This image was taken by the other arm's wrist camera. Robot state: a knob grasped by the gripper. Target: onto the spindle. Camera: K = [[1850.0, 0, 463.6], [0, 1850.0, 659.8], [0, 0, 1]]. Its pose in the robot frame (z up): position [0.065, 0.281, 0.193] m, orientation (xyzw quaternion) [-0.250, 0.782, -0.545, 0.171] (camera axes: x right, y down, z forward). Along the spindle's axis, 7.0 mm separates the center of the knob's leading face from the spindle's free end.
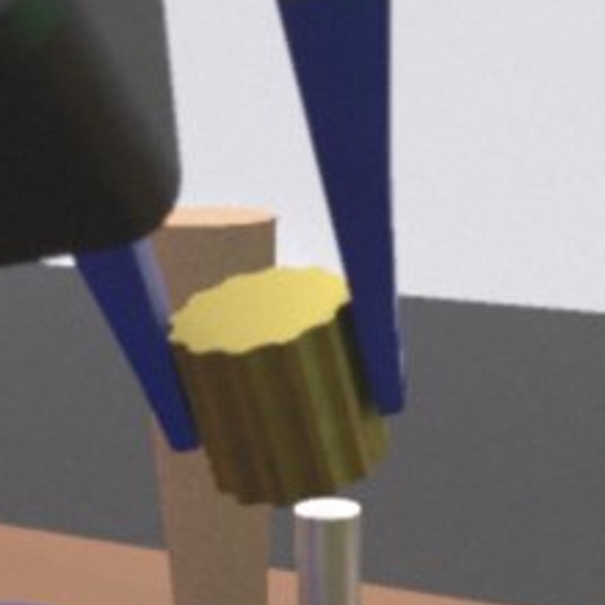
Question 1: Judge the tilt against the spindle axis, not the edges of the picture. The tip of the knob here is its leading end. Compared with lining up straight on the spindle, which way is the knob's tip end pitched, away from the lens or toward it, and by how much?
Away from the lens, 14°

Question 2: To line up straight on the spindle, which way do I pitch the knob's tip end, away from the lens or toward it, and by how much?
Toward the lens, 14°

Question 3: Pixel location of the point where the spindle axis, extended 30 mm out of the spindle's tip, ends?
(322, 288)

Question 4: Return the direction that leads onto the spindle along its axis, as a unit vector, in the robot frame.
[0.00, 0.00, -1.00]

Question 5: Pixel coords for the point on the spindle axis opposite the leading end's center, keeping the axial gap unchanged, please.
(326, 459)

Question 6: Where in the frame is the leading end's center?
(302, 459)

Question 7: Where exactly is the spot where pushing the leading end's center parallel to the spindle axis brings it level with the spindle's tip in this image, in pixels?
(303, 509)

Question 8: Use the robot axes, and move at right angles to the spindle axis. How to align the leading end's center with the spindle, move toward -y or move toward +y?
-y

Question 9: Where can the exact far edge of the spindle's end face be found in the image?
(327, 500)

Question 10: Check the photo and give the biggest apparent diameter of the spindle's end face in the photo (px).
65

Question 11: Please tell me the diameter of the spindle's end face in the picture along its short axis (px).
18

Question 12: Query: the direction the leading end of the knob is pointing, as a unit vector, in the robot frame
[-0.01, -0.32, -0.95]

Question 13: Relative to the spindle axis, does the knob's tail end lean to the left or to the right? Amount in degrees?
12° left

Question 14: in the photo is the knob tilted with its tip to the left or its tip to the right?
right

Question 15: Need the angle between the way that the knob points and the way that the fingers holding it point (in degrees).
0

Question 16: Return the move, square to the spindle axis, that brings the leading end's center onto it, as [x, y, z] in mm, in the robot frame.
[-2.6, -2.0, 0.0]

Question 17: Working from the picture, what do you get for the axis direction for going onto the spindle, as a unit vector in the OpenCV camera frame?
[-0.01, 0.94, 0.35]

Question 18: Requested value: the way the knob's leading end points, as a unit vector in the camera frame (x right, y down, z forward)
[0.19, 0.80, 0.57]

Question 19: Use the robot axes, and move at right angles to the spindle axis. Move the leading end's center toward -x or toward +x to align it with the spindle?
-x

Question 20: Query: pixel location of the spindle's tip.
(327, 508)
